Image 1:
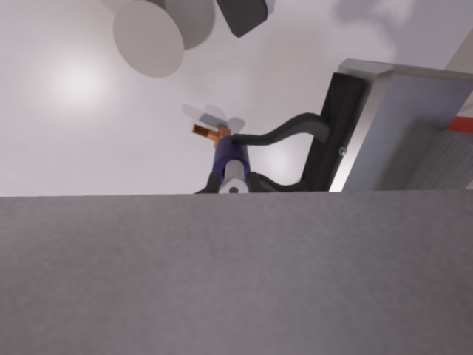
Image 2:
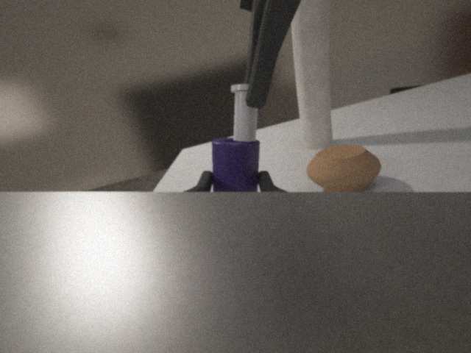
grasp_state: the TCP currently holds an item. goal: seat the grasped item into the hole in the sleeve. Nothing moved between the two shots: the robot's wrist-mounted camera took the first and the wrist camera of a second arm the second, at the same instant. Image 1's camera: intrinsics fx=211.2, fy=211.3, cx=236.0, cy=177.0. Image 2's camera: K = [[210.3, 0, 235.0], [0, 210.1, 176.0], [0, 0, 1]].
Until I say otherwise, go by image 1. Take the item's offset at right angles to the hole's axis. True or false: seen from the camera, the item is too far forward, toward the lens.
True
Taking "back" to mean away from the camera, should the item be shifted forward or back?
back
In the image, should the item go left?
Yes
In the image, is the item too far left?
No
